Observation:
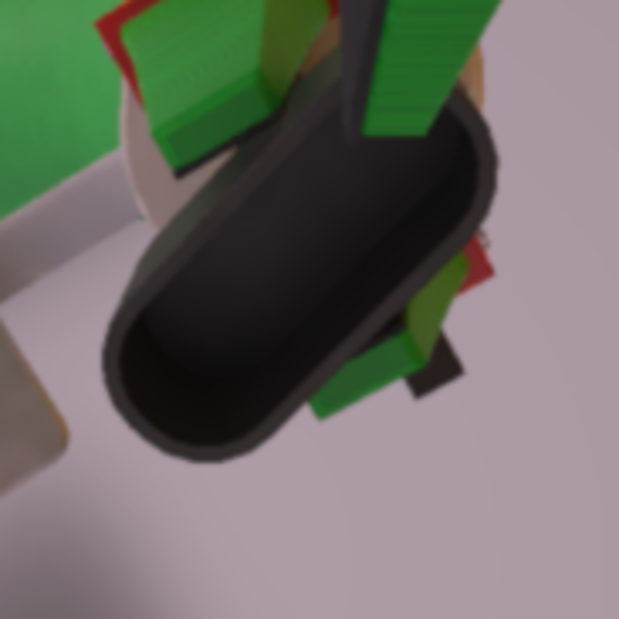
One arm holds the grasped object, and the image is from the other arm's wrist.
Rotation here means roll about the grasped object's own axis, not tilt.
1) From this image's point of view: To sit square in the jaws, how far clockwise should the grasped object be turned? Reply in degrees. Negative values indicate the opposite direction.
17
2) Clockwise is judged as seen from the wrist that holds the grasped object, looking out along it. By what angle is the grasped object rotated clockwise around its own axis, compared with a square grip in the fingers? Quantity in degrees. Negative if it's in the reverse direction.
17
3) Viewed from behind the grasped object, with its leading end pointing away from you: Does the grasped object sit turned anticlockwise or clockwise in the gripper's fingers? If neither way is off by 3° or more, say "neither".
Clockwise
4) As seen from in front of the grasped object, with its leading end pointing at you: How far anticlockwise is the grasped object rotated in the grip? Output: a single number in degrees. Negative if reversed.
17
